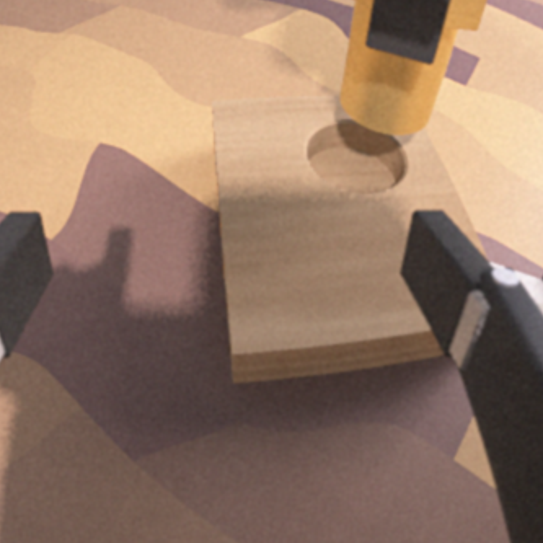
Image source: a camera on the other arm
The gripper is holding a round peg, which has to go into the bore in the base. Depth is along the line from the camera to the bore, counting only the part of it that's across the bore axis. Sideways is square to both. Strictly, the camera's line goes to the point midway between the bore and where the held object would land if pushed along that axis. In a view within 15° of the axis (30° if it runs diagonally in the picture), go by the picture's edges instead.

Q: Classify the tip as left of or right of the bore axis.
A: Right
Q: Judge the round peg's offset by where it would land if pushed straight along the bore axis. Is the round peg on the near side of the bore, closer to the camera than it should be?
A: No
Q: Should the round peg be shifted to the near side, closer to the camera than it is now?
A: Yes
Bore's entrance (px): (356, 153)
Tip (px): (385, 104)
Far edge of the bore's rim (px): (365, 123)
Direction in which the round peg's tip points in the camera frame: [0.02, 0.62, 0.78]
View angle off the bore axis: 48 degrees
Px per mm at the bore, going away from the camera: 2.0
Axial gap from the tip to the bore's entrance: 19.6 mm
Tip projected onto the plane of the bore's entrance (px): (373, 149)
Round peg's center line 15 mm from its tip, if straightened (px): (395, 64)
